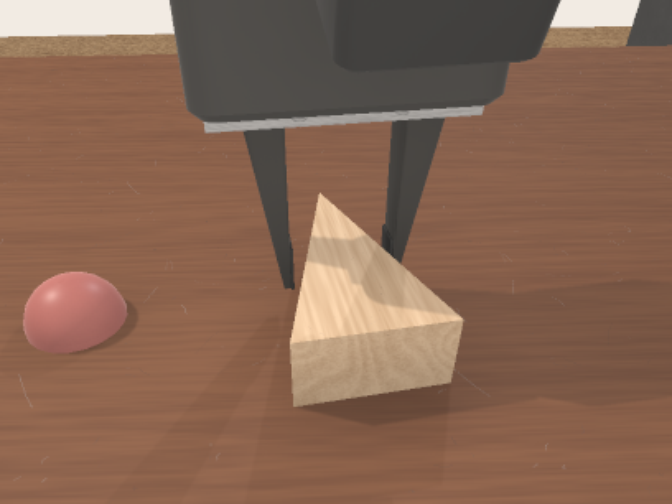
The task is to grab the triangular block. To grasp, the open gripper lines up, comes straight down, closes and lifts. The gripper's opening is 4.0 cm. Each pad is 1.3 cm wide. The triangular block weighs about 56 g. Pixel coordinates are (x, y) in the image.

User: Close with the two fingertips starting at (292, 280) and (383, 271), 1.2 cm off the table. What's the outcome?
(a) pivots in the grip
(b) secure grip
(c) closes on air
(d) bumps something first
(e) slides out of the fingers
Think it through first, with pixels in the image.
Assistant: Way in: clear.
The fingers overlap it by 1.9 cm from their tips.
Width at the pads: 2.8 cm
Once gripped, the pads press on it about 15° from head-on.
Weight: about 56 g
Center of mass: (352, 305), 2.5 cm horizontally from the middle of where it's gripped
The pads can hold that.
Answer: b
